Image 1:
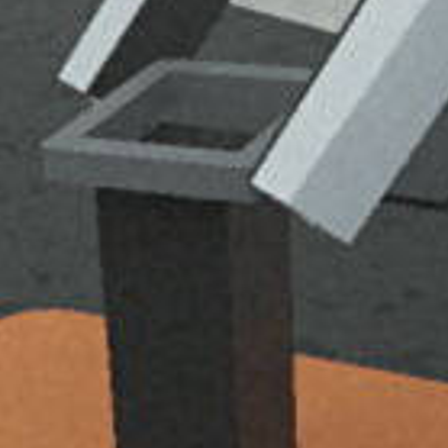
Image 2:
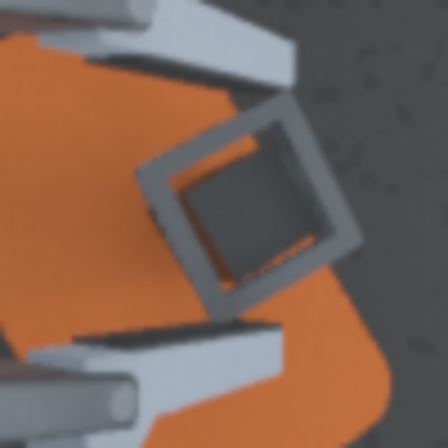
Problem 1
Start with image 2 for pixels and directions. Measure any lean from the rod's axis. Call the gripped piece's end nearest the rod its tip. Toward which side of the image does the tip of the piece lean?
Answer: Left
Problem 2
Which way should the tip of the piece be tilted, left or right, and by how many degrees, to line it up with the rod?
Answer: Right, 3 degrees
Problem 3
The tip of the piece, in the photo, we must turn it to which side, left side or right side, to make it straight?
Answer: right
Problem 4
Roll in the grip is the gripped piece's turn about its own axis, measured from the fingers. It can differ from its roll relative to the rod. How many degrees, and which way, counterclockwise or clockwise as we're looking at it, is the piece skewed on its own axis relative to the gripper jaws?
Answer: 30 degrees counterclockwise
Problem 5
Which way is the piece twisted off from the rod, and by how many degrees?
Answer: Clockwise, 3°
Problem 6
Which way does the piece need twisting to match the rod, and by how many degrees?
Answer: Counterclockwise, 3°
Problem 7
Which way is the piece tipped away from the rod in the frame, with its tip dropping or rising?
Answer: rising
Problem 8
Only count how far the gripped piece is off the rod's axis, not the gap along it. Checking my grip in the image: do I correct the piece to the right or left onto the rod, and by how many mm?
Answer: Right, 1.6 mm
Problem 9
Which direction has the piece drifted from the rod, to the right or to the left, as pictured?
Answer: It has drifted to the left.
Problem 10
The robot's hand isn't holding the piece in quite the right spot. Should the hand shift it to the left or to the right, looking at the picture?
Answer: It should shift it to the right.
